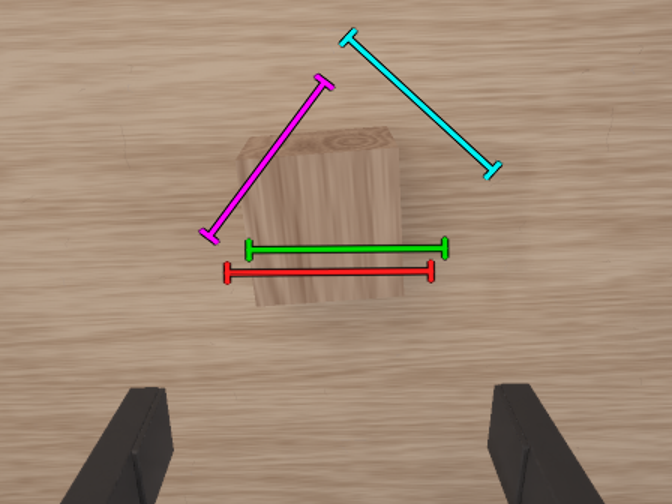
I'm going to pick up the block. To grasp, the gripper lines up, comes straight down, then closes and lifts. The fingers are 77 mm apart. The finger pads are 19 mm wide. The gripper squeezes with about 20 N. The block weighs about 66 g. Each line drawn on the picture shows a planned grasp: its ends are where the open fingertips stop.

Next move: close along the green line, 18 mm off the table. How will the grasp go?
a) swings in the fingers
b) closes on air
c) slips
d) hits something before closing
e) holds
e
